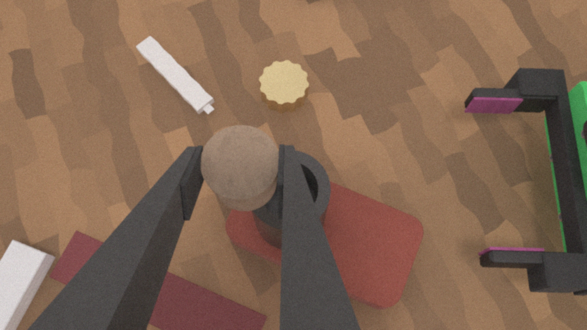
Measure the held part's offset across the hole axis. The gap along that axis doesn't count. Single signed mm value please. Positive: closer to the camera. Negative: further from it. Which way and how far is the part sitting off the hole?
2.8
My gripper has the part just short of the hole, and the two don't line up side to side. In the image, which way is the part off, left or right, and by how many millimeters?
Left, 18.3 mm
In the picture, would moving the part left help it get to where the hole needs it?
No
